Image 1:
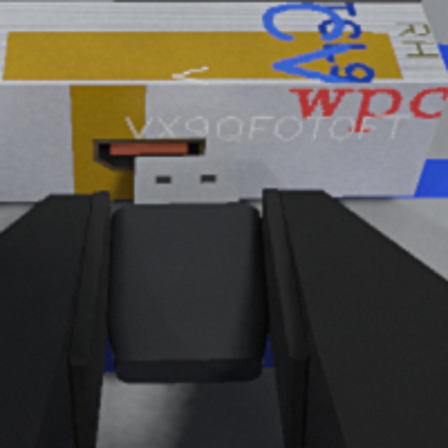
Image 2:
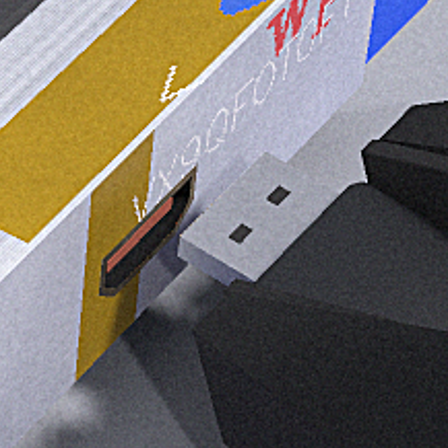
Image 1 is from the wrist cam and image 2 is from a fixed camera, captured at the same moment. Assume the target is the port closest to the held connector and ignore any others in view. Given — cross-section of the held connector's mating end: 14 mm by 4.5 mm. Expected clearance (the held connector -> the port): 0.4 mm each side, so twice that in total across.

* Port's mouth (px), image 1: (149, 154)
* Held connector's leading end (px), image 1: (185, 164)
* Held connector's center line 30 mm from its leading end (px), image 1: (188, 361)
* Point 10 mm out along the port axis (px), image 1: (151, 207)
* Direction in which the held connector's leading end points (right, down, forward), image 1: [-0.02, -0.74, 0.68]
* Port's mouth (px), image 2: (147, 238)
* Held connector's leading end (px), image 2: (219, 208)
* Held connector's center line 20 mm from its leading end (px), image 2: (398, 314)
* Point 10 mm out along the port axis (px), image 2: (238, 283)
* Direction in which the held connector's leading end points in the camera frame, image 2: [-0.79, -0.49, 0.37]
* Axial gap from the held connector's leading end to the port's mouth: 5 mm
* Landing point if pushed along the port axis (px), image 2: (177, 188)
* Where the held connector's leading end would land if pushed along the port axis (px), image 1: (183, 141)

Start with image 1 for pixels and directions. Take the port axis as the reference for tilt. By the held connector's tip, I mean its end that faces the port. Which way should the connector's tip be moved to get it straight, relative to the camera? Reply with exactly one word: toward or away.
away

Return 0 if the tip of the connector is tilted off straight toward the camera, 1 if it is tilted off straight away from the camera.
0

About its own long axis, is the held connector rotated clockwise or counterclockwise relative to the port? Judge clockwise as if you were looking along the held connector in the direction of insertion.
Counterclockwise

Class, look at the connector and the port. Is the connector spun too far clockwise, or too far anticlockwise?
anticlockwise

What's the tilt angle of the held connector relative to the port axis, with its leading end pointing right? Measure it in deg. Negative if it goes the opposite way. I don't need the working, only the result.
3

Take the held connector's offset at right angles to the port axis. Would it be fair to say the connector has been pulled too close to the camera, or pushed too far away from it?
pulled

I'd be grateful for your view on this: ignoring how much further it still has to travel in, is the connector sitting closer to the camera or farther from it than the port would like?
closer

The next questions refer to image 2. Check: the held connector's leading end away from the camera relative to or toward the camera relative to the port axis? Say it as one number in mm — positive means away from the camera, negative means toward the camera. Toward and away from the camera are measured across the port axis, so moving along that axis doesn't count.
1
